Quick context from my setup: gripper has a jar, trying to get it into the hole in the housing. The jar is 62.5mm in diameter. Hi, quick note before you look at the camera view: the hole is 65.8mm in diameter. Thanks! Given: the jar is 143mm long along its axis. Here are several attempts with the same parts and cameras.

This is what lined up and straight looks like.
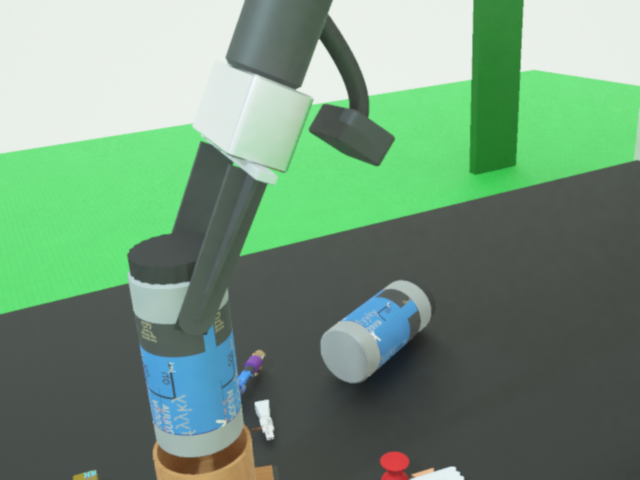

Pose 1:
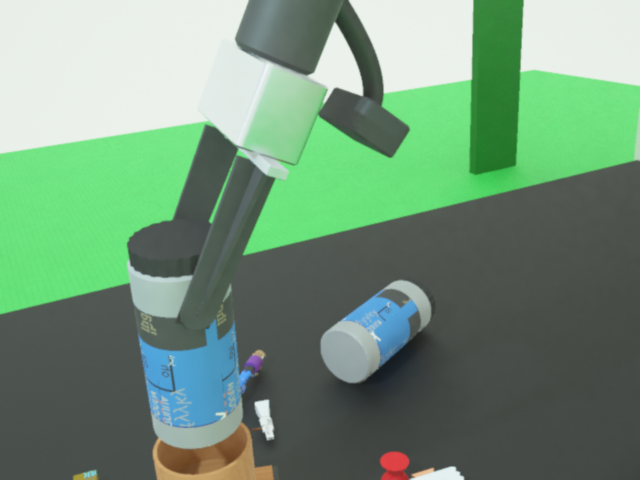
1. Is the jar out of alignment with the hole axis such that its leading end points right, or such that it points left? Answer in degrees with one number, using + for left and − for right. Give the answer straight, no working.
1
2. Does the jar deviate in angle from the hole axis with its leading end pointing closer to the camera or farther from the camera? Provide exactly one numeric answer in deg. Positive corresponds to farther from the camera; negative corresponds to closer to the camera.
4
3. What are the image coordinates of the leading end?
x=198, y=419
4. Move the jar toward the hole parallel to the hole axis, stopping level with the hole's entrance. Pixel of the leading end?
x=202, y=448
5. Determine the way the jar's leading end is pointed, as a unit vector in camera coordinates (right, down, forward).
[0.02, 0.90, 0.44]

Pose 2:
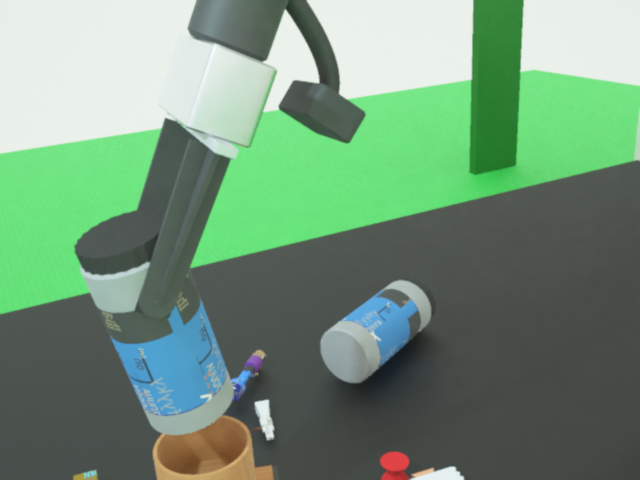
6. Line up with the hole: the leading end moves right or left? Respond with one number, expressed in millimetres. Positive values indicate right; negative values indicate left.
3.1
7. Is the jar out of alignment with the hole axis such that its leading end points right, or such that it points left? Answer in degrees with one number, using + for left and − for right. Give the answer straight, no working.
-11
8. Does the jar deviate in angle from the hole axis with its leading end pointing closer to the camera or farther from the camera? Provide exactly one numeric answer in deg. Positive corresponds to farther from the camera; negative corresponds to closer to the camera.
4
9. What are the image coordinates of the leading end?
x=192, y=404
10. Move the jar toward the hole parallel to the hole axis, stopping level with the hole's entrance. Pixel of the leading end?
x=197, y=442
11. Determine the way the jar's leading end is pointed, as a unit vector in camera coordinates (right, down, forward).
[0.22, 0.85, 0.47]

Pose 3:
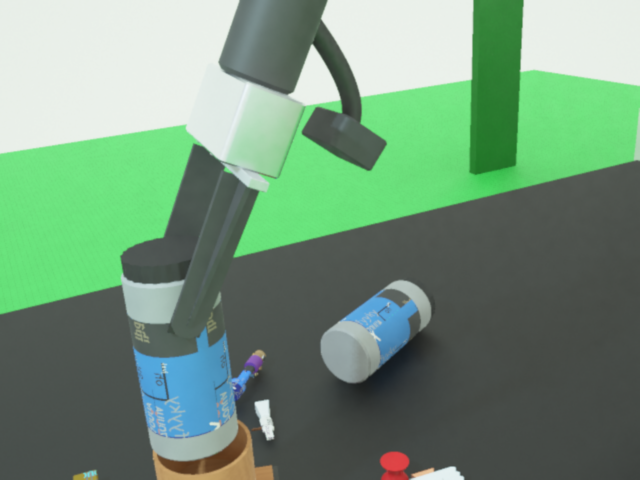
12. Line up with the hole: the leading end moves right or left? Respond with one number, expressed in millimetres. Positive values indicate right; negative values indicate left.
4.3
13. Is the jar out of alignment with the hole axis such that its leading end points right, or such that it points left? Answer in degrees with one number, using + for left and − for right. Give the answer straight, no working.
0
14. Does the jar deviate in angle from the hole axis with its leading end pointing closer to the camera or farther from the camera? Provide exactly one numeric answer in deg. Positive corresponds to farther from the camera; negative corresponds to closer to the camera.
-3
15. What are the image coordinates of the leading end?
x=195, y=435
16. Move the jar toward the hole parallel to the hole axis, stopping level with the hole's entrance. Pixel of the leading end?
x=196, y=445
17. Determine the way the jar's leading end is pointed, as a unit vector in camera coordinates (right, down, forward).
[0.08, 0.94, 0.32]

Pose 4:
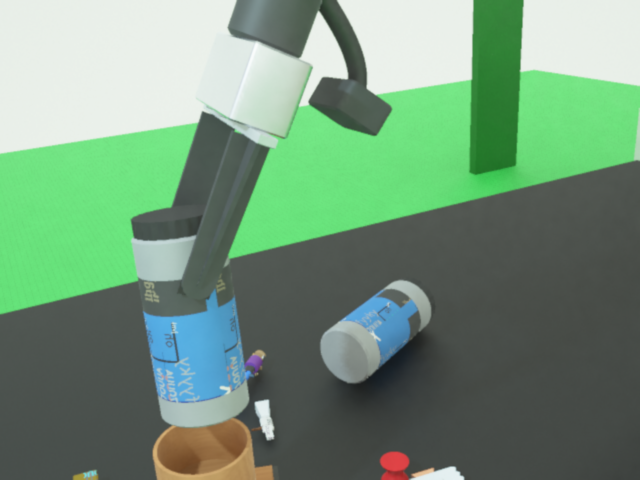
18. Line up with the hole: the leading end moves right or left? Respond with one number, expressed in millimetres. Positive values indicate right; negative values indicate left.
-6.1
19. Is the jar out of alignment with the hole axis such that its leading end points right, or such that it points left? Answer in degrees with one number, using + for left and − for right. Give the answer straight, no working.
-1
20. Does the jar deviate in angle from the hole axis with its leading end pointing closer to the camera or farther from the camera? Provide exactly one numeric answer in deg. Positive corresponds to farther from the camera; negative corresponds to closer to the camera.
-10
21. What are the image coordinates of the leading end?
x=205, y=408
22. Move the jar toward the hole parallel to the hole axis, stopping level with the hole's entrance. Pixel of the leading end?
x=210, y=441
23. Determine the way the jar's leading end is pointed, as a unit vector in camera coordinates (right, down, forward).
[0.11, 0.97, 0.22]

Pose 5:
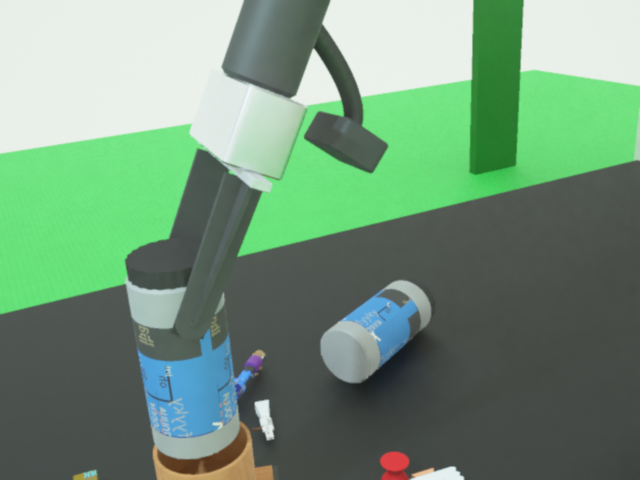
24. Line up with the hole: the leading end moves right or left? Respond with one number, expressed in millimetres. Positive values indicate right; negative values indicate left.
2.4
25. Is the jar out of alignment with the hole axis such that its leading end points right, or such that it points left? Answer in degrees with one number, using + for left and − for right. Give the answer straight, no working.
0
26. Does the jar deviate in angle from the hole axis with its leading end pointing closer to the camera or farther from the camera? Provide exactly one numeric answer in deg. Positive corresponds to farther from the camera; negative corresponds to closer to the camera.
0
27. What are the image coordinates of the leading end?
x=197, y=432
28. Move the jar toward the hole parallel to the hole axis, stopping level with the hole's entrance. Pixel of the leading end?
x=198, y=438
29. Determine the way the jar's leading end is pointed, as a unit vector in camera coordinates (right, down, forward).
[0.06, 0.93, 0.37]

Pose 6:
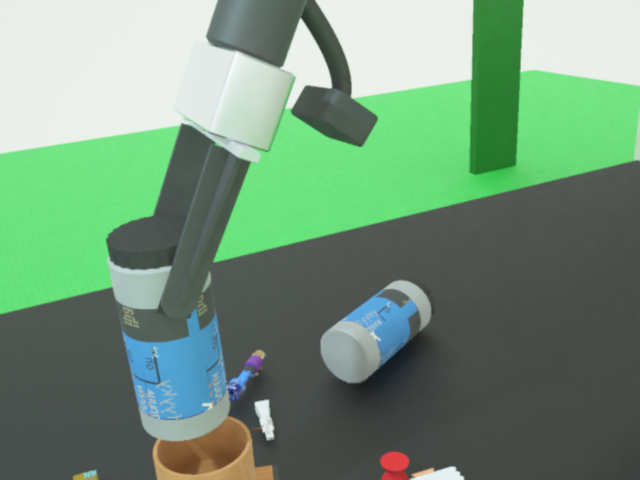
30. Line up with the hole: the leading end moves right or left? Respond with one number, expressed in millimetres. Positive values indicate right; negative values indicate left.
7.8
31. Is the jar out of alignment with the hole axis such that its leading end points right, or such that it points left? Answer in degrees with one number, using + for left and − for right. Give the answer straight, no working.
-1
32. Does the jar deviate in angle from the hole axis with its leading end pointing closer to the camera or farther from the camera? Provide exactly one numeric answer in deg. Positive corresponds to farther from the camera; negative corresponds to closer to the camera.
2
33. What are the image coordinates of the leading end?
x=186, y=413
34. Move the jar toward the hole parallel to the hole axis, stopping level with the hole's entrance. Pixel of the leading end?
x=191, y=442
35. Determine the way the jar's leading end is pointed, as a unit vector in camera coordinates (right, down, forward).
[0.07, 0.91, 0.41]

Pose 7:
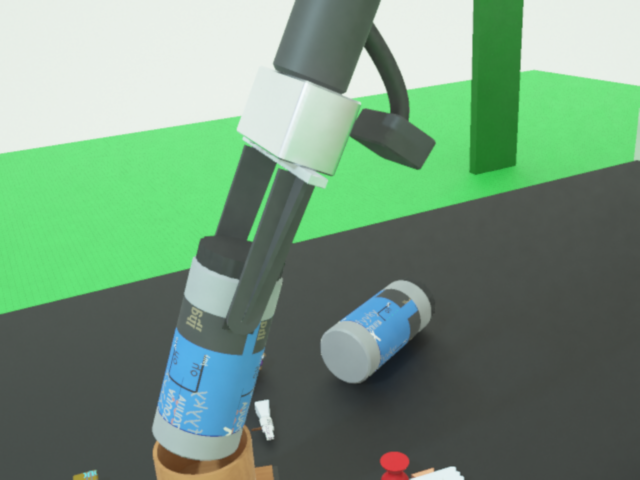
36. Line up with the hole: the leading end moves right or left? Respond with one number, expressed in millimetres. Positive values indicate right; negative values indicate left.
4.1
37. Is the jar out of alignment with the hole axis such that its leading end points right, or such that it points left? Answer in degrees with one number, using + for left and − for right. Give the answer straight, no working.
20
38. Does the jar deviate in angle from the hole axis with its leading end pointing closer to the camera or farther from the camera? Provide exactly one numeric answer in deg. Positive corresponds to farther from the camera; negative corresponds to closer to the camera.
-4
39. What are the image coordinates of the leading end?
x=195, y=436
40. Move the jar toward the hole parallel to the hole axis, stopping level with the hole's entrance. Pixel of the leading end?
x=197, y=448
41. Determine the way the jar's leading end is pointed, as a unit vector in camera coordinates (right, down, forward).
[-0.26, 0.94, 0.22]
